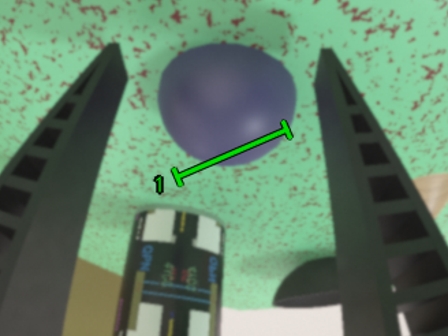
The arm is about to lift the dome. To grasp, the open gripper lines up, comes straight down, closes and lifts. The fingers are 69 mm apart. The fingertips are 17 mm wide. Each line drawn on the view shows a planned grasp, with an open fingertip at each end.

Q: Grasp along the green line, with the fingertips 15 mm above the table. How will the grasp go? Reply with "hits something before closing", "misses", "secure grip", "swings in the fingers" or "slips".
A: hits something before closing
